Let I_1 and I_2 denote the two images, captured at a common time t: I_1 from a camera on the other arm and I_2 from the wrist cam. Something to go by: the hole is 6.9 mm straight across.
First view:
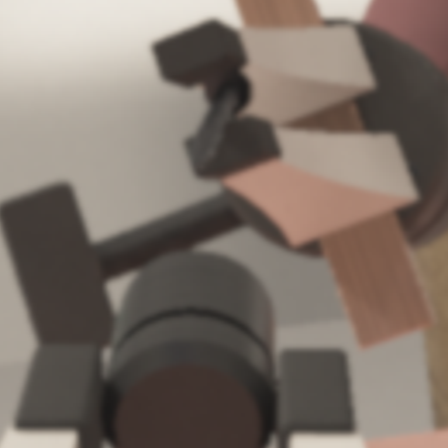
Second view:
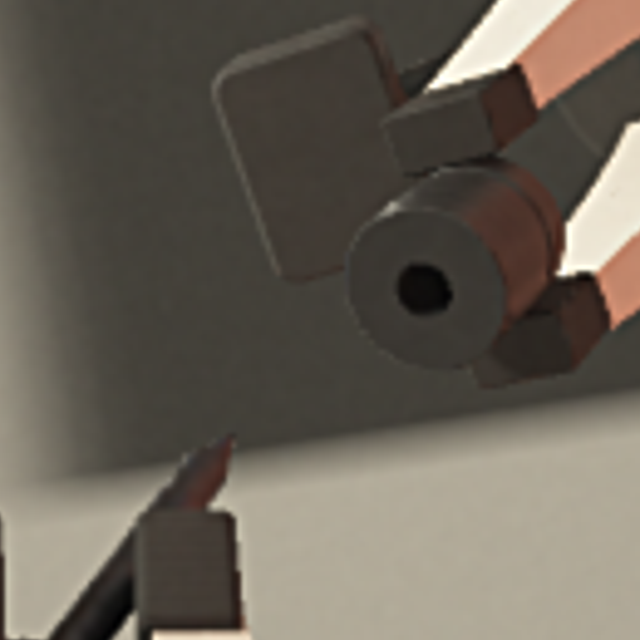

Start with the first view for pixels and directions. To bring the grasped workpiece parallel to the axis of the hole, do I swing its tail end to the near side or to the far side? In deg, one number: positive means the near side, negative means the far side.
1
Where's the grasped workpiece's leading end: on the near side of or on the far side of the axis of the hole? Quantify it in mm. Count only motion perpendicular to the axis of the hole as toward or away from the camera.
0 mm
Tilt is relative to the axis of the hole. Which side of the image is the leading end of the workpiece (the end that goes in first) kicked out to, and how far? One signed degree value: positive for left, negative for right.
7°
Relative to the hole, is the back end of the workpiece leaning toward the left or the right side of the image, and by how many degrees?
Toward the right side, 7 degrees
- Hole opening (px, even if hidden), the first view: (196, 319)
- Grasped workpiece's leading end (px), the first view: (193, 168)
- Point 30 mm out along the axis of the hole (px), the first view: (204, 217)
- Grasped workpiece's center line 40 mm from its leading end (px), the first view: (228, 91)
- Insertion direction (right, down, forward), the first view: [0.00, 0.33, -0.94]
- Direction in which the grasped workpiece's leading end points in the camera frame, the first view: [-0.12, 0.29, -0.95]
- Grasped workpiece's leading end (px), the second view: (231, 436)
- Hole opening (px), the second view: (423, 290)
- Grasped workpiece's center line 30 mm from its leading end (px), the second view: (95, 618)
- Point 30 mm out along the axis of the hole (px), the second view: (318, 386)
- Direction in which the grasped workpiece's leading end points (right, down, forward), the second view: [0.39, -0.36, 0.85]
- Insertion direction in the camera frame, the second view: [0.46, -0.26, 0.85]
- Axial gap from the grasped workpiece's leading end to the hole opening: 49 mm
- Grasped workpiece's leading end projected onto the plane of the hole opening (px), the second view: (418, 271)
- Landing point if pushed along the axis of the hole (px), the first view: (178, 319)
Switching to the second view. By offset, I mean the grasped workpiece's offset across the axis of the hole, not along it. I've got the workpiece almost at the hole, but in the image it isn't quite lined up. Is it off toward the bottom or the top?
top
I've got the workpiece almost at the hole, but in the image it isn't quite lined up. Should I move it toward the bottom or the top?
bottom
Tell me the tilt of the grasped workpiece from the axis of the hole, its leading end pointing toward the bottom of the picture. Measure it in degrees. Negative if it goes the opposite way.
-6
